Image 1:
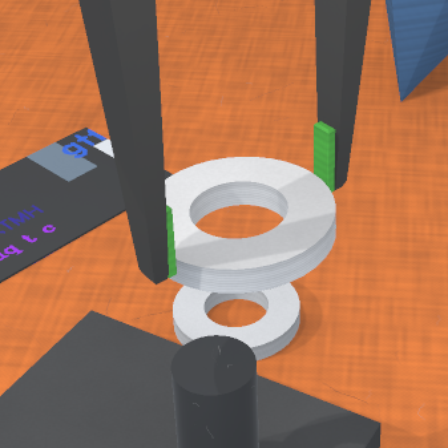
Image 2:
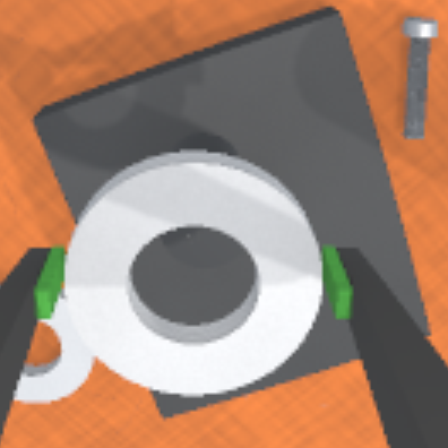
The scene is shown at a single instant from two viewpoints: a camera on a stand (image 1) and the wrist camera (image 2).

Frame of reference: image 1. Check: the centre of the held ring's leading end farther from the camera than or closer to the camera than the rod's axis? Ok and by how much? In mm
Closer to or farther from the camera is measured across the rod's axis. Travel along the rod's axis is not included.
Closer, 5.1 mm
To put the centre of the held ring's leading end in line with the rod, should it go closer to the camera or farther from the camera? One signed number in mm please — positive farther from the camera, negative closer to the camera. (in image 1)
5.1
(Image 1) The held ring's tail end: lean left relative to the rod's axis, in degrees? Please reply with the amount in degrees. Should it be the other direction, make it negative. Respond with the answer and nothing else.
1
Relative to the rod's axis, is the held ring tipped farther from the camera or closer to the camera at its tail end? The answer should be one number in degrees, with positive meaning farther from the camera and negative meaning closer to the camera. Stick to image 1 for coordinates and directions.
1
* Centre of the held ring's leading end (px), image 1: x=240, y=232
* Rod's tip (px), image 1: x=213, y=364
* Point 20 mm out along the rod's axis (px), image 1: x=210, y=296
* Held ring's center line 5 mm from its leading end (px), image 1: x=239, y=212
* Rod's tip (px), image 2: x=205, y=225
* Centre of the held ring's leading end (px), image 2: x=193, y=270
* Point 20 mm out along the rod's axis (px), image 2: x=206, y=265
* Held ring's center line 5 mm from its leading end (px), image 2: x=193, y=284
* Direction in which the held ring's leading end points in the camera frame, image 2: [-0.01, -0.38, 0.93]
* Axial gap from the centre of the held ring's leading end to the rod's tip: 40.6 mm
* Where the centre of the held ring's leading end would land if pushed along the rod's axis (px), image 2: x=193, y=187
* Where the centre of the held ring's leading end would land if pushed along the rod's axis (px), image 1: x=245, y=378
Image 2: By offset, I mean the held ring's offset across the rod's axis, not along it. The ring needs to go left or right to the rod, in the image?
Right
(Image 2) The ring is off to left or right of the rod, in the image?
Left
